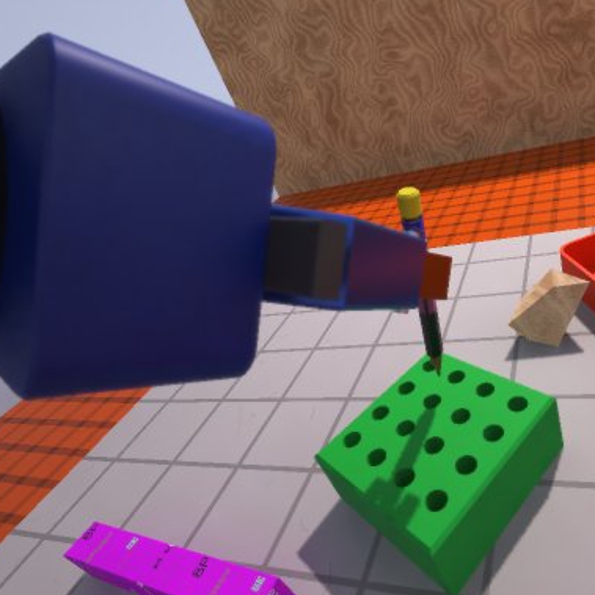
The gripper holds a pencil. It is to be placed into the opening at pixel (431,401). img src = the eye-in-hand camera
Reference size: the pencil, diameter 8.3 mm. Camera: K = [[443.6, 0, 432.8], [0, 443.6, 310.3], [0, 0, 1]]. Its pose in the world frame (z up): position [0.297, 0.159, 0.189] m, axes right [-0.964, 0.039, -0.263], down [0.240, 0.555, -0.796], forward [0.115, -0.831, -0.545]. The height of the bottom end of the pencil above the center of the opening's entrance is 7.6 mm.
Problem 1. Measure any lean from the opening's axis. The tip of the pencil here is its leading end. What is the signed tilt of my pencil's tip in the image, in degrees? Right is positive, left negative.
-7°
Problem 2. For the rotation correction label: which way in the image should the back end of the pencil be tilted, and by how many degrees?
Left, 7°
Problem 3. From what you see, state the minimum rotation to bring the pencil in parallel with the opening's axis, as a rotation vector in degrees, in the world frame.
[5, 8, 0]
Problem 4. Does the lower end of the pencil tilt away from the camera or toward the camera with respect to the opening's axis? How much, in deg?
Away, 6°
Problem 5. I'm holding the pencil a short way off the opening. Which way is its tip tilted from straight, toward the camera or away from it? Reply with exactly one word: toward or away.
away
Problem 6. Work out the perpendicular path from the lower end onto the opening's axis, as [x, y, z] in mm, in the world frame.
[6.1, 8.3, 0.0]
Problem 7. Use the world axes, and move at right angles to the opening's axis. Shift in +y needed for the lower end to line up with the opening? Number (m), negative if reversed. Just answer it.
0.008
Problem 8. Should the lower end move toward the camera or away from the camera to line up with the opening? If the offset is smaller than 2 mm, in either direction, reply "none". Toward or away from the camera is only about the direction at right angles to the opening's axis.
Toward
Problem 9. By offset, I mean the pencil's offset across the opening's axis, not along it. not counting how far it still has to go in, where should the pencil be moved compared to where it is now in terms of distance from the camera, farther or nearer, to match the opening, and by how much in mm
nearer, 7 mm
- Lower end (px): (439, 375)
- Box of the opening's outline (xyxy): [422, 394, 441, 408]
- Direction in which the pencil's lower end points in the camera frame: [0.13, 0.77, 0.62]
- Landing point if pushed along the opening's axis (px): (443, 386)
